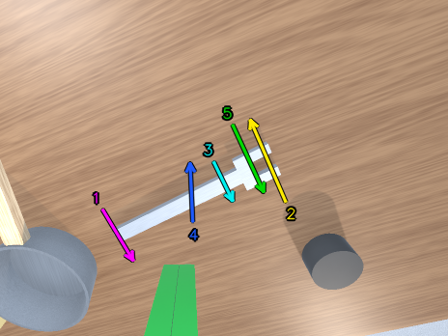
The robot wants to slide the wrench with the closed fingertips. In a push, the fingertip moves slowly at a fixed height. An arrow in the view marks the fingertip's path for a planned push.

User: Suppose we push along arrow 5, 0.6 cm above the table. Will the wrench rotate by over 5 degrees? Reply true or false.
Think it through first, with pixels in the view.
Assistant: The push goes from (232, 125) to (263, 191).
In the view, it goes mostly down.
The center of mass is at (196, 196).
The push's line passes right of the center of mass.
Pushing down, right of the center of mass, turns it clockwise.
Answer: true
